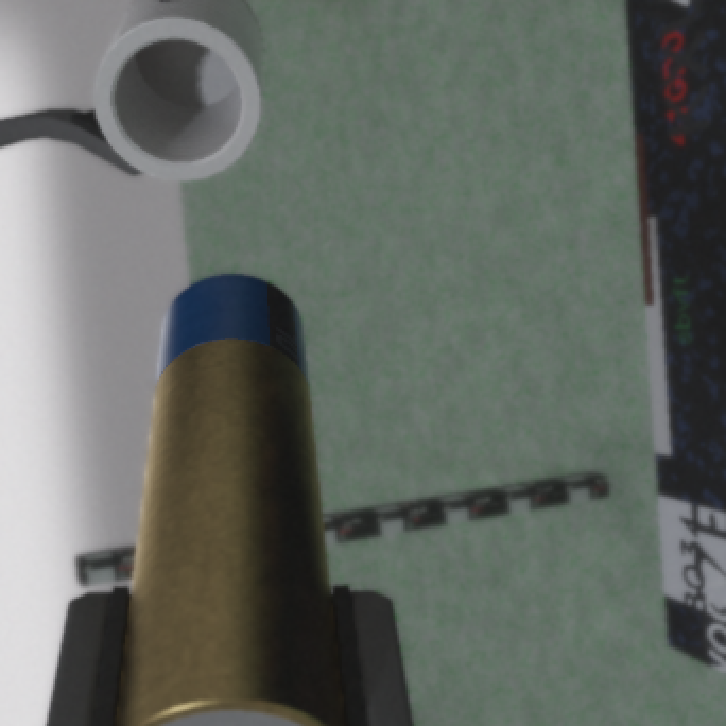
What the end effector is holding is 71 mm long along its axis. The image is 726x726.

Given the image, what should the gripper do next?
Shift the grasped cell 14 mm left and 18 mm toward the camera. Then guide it straight in.
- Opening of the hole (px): (178, 104)
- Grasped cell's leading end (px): (233, 333)
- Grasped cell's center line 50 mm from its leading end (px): (231, 598)
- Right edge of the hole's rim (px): (241, 114)
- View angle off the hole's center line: 20.0°
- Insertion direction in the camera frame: [0.00, -0.54, 0.84]
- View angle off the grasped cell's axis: 33.7°
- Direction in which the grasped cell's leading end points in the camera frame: [-0.03, -0.56, 0.83]
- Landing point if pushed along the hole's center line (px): (241, 207)
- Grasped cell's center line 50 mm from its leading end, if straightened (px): (216, 592)
